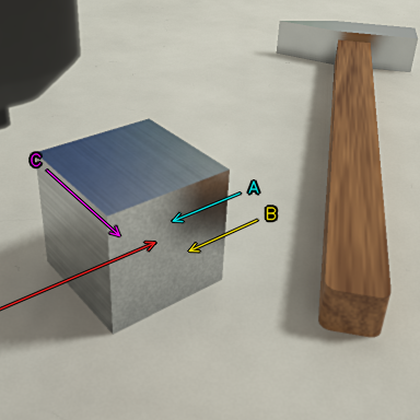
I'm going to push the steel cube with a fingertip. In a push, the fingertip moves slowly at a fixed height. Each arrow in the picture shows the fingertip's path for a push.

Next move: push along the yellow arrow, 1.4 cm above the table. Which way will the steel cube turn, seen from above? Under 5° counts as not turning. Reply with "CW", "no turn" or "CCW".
CW
